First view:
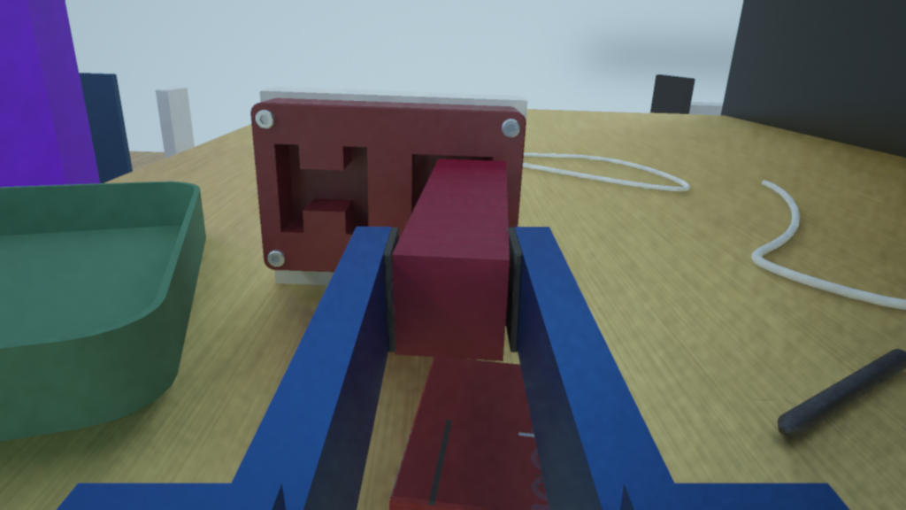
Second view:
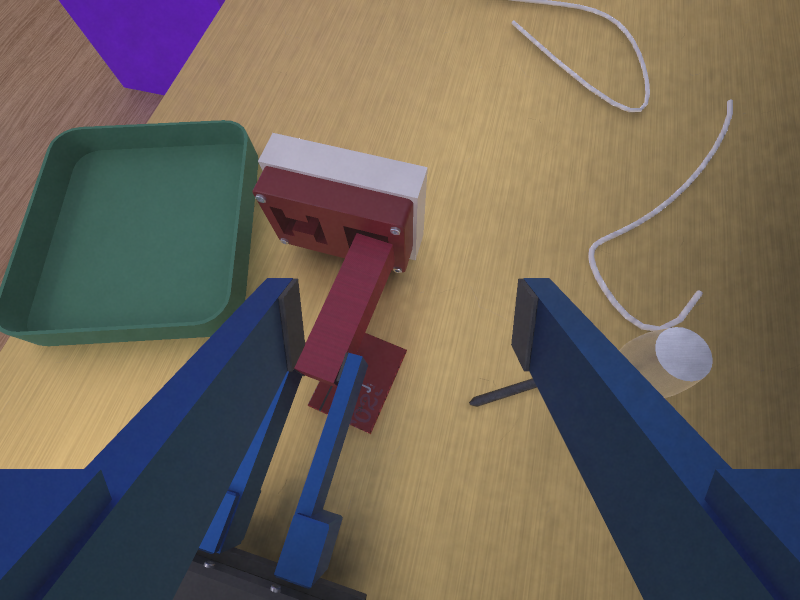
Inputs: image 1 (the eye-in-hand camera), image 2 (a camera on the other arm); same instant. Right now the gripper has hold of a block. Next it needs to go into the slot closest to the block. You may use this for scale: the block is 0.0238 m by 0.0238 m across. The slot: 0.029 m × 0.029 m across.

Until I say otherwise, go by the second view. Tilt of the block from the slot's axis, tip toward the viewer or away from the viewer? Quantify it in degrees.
toward, 3°
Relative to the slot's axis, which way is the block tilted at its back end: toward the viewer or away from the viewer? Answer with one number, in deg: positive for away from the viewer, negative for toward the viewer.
3
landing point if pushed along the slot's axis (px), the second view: (377, 244)
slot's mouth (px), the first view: (451, 195)
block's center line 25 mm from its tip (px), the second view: (361, 281)
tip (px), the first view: (471, 192)
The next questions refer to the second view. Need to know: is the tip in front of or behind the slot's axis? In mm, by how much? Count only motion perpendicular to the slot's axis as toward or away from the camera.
in front, 3 mm
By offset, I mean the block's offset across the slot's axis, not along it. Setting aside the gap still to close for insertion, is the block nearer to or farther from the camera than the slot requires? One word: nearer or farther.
nearer
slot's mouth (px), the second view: (367, 243)
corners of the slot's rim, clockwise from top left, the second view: (343, 225), (387, 236), (389, 258), (349, 248)
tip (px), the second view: (376, 247)
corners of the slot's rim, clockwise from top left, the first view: (412, 154), (493, 156), (488, 234), (411, 231)
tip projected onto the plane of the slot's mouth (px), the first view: (470, 191)
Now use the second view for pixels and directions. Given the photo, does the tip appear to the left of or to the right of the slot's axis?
right
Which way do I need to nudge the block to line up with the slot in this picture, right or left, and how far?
Left, 6 mm
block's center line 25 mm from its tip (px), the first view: (467, 214)
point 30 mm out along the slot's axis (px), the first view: (451, 218)
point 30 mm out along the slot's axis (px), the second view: (352, 283)
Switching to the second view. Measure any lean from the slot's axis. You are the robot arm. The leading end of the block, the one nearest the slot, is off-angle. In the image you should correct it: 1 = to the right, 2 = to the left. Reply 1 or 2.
2
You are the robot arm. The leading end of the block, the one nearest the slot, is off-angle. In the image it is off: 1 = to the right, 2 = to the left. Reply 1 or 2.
1
